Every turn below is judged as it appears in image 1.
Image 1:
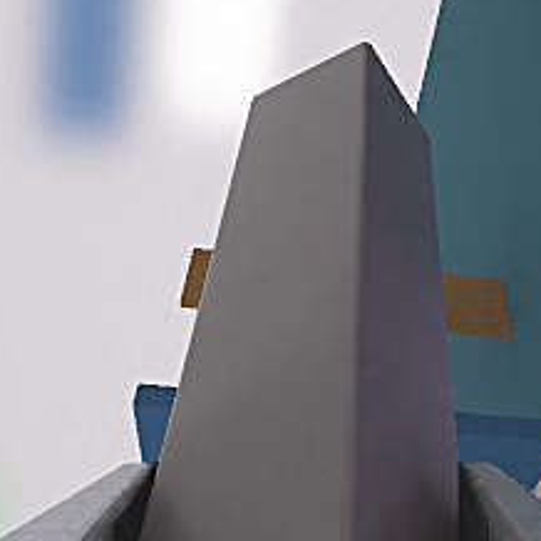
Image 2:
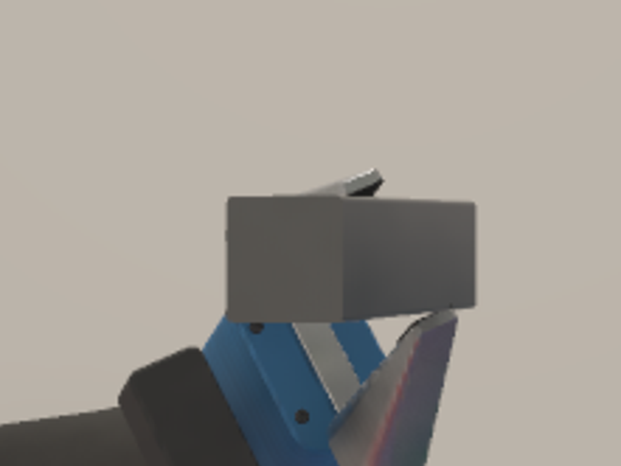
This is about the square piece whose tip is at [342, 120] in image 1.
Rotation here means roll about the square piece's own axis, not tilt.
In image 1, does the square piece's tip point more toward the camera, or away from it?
away

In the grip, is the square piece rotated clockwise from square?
no

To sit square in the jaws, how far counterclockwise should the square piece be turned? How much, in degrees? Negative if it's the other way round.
-31

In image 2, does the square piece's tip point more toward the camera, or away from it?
toward
